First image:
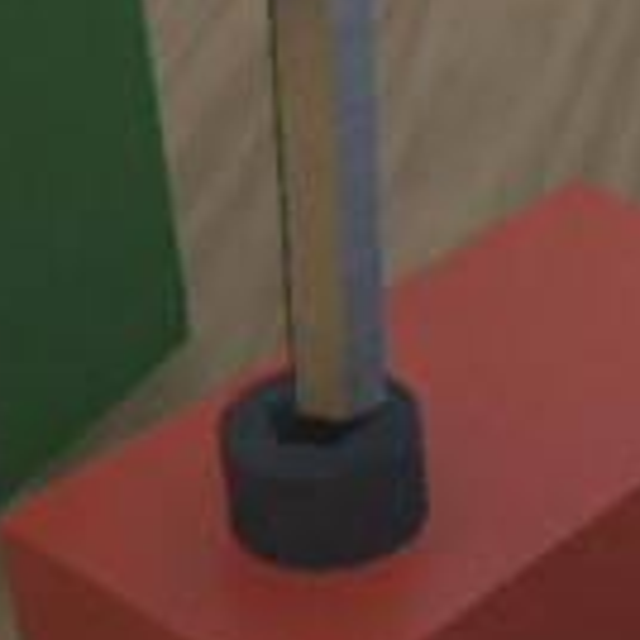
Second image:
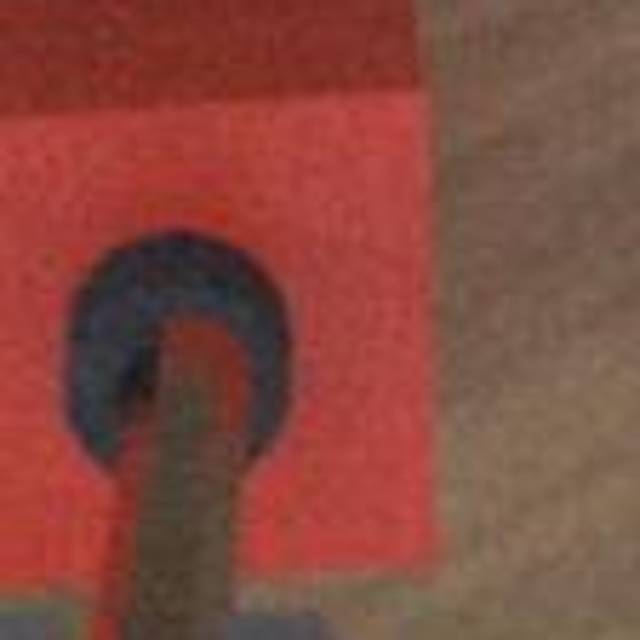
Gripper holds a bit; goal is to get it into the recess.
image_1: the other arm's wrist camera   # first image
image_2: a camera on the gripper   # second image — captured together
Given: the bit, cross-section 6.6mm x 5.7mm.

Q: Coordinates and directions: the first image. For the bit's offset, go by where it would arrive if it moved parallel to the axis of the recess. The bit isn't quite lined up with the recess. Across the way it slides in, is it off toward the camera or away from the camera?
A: toward
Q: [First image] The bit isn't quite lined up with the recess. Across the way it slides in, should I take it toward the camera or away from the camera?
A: away
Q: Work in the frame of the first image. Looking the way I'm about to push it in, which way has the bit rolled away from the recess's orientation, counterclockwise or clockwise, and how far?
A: Clockwise, 5°.
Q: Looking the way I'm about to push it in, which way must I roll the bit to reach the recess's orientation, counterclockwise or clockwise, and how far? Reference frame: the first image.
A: Counterclockwise, 5°.
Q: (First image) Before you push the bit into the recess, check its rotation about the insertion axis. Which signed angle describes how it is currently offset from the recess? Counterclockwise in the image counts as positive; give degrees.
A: -5°
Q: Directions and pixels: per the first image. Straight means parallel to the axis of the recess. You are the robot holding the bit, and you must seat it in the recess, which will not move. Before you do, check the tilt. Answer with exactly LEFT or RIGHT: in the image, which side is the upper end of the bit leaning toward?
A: RIGHT
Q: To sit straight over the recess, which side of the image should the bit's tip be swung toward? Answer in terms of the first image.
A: Right
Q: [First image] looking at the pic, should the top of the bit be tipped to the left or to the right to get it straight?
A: left
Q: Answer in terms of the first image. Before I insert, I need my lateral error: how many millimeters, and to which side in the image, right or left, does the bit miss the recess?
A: 1 mm, right
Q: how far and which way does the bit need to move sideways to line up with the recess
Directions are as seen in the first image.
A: 1 mm left
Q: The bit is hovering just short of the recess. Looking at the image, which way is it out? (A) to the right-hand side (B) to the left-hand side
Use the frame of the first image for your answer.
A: A
